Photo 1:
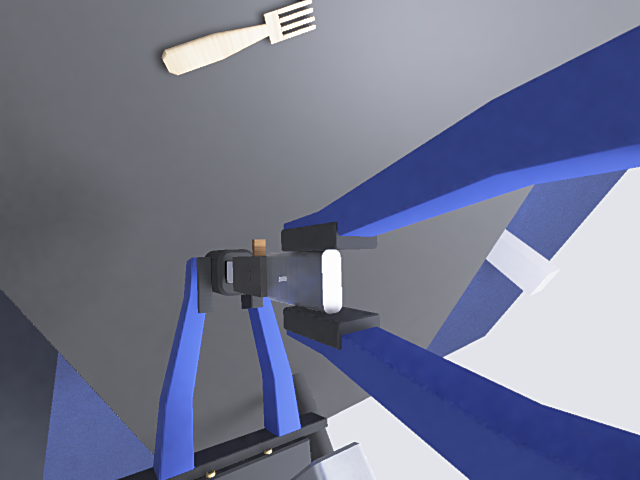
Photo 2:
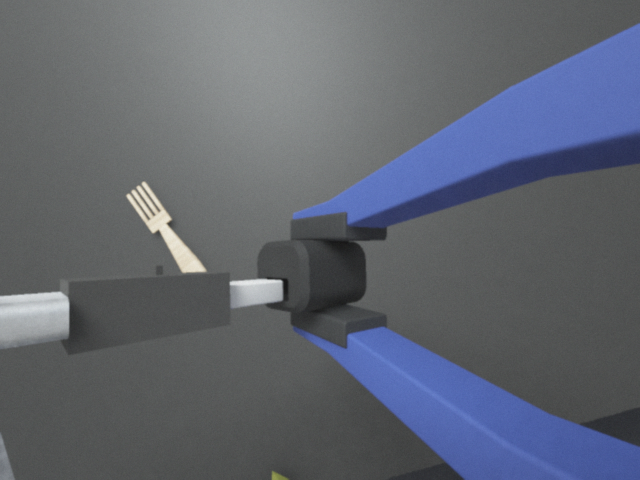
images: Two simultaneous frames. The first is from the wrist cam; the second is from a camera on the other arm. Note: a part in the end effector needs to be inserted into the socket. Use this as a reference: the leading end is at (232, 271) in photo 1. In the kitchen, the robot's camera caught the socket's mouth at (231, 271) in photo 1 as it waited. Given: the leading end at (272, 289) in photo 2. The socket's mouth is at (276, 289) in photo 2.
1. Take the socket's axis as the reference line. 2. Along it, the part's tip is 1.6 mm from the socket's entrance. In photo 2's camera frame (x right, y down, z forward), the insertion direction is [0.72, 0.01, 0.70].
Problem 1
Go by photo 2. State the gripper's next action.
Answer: It's lined up and straight, so push it straight in.
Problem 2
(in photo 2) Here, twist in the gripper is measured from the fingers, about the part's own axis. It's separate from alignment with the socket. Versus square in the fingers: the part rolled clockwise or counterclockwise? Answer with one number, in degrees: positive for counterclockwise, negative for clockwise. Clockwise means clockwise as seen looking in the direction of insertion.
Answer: 0.0
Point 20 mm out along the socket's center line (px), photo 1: (244, 272)
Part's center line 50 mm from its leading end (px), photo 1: (270, 275)
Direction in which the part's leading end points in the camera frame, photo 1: [-0.59, 0.03, 0.81]
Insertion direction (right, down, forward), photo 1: [-0.59, 0.03, 0.81]
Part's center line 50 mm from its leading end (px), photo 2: (88, 310)
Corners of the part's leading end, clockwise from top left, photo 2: (262, 279), (282, 281), (282, 300), (262, 297)
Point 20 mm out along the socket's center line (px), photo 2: (221, 295)
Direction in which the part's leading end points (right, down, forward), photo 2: [0.72, 0.01, 0.70]
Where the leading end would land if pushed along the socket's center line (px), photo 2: (276, 289)
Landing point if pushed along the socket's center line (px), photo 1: (231, 271)
